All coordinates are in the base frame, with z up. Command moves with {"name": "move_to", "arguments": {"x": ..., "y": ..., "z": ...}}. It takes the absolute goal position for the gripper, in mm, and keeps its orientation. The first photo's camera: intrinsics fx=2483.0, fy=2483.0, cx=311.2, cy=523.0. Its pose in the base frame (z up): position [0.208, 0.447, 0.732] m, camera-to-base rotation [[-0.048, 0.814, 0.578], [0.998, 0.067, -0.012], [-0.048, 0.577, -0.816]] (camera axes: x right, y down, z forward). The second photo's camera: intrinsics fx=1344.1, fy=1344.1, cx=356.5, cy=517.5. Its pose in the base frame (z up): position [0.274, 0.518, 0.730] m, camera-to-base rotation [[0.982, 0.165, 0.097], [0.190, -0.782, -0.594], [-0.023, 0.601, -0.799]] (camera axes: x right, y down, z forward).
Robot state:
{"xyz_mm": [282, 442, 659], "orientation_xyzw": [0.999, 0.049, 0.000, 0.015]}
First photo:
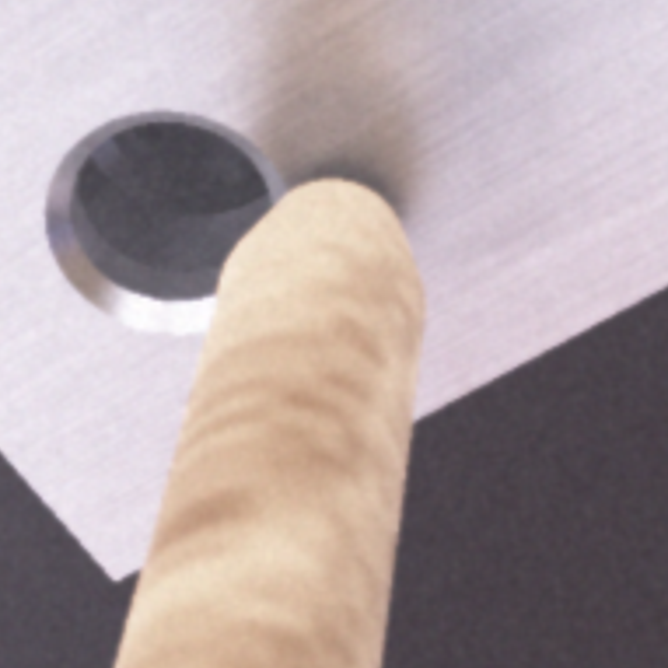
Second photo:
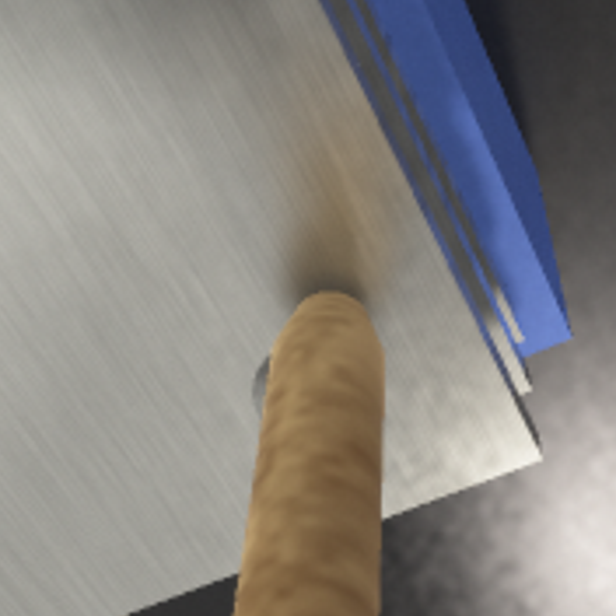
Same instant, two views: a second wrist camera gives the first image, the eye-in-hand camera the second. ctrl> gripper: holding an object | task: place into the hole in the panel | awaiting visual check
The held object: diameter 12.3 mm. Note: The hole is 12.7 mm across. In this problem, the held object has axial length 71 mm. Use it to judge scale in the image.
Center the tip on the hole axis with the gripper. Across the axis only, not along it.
{"name": "move_to", "arguments": {"x": 282, "y": 432, "z": 659}}

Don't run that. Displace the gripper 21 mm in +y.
{"name": "move_to", "arguments": {"x": 282, "y": 463, "z": 659}}

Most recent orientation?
[0.999, 0.049, 0.000, 0.015]
